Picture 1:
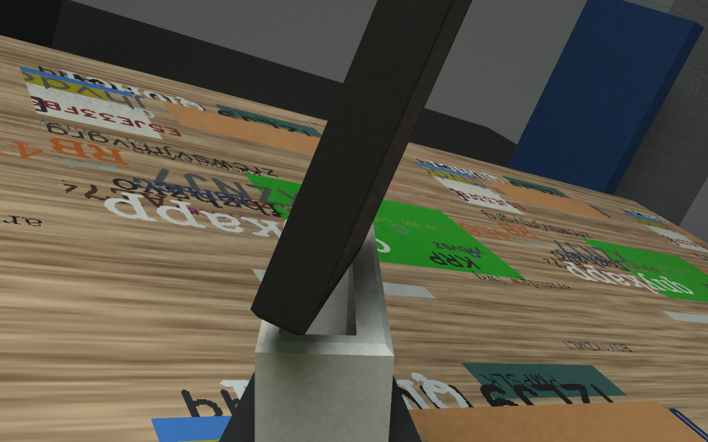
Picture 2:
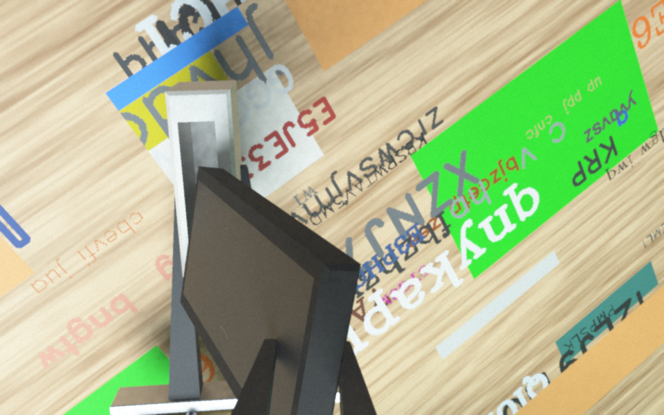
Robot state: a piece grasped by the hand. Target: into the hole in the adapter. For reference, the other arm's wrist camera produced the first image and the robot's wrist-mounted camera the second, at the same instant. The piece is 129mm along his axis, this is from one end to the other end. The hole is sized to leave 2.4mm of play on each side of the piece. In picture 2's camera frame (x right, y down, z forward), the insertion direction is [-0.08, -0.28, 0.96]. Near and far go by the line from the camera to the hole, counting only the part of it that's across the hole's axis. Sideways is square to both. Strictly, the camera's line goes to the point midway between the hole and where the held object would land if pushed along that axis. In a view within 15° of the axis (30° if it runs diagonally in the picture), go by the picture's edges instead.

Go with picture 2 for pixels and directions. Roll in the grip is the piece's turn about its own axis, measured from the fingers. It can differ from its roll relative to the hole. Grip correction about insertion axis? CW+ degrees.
-8°
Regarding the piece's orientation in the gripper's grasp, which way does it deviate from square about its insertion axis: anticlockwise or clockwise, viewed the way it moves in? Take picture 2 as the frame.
Clockwise
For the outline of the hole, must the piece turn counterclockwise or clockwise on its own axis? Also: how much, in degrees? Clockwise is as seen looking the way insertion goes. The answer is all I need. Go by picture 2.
12° counterclockwise
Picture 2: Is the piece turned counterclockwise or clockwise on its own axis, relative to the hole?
clockwise
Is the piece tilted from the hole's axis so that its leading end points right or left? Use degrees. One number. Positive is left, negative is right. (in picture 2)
18
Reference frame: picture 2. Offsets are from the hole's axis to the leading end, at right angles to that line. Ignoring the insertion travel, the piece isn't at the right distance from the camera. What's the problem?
It's too far from the camera.
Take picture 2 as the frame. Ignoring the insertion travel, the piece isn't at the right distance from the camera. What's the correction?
Bring it closer to the camera.
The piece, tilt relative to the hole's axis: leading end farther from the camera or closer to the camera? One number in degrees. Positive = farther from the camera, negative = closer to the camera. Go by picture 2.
9
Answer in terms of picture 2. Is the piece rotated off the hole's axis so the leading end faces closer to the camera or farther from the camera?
farther
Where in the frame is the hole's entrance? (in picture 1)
(321, 272)
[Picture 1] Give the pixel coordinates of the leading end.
(313, 279)
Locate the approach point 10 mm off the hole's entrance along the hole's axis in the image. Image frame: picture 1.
(322, 232)
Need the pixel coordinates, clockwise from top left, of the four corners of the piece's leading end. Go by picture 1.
(325, 241), (351, 253), (295, 335), (257, 317)
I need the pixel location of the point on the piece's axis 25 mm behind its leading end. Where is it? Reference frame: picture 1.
(358, 174)
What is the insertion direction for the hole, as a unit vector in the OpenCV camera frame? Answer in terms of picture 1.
[-0.04, 0.95, 0.31]
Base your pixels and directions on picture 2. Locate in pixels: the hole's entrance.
(202, 196)
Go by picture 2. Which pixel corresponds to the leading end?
(200, 235)
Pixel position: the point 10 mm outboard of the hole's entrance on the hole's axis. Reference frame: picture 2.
(199, 203)
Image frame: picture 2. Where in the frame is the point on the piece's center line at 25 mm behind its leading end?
(215, 252)
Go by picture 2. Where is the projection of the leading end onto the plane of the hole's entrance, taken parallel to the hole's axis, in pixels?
(201, 231)
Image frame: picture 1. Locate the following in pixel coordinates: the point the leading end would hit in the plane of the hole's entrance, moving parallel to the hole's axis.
(312, 299)
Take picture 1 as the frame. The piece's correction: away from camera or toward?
Away from the camera.
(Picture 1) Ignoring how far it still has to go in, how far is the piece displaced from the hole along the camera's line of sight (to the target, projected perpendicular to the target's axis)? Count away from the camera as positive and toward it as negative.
-15.5 mm
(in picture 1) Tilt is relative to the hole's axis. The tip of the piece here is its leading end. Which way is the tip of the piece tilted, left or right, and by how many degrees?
Left, 20 degrees
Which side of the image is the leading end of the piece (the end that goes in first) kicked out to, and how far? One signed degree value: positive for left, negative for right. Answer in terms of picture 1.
20°
